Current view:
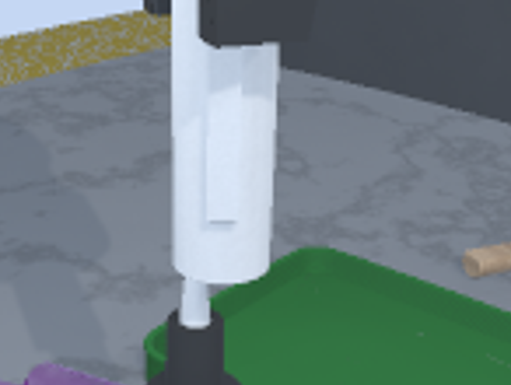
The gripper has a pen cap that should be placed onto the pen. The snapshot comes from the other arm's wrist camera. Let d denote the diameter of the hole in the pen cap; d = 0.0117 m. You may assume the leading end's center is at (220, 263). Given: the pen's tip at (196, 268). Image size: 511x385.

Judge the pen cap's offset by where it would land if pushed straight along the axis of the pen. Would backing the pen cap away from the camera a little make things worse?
No

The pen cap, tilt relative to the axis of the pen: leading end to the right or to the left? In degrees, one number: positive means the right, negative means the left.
0
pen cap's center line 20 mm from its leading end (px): (223, 143)
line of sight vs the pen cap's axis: 64°
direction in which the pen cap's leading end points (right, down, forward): [0.02, 0.85, 0.52]
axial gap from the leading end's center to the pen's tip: 4.2 mm
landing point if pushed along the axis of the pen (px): (220, 287)
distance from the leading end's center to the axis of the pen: 7.9 mm
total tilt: 0°
